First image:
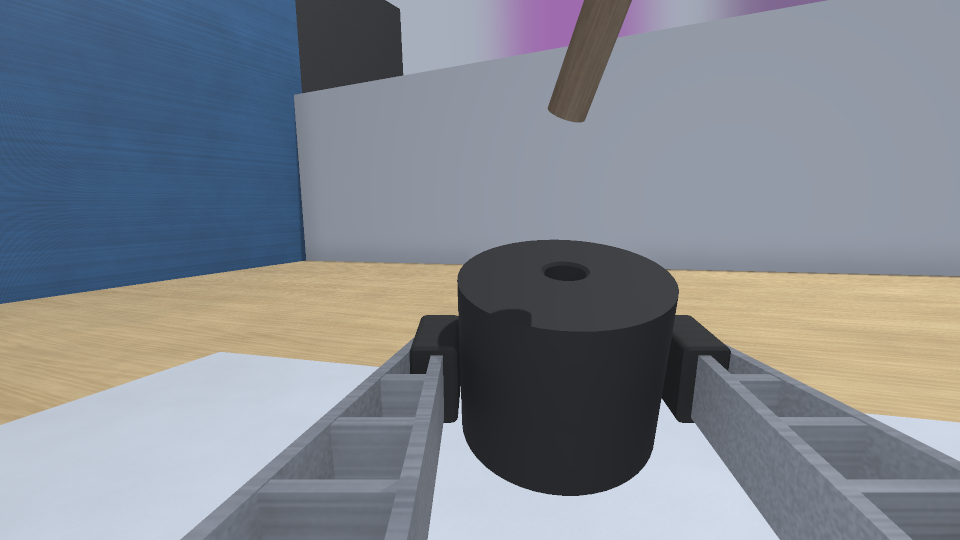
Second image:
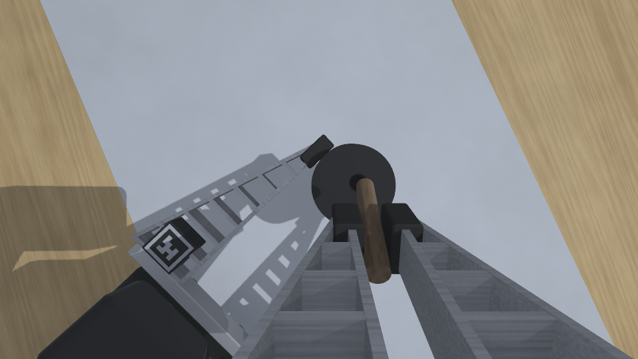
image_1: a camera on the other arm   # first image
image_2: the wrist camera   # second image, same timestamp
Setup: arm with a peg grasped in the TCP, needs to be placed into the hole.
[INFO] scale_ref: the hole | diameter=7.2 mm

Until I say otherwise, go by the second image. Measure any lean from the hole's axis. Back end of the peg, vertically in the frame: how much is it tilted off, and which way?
21°, down

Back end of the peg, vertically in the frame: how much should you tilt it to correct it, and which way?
21°, up

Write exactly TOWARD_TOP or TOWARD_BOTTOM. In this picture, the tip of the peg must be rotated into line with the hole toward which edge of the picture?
TOWARD_BOTTOM

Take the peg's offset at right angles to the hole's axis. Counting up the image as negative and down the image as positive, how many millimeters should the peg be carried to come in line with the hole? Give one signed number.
+2.2 mm

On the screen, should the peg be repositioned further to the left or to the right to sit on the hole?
It should be repositioned further to the left.
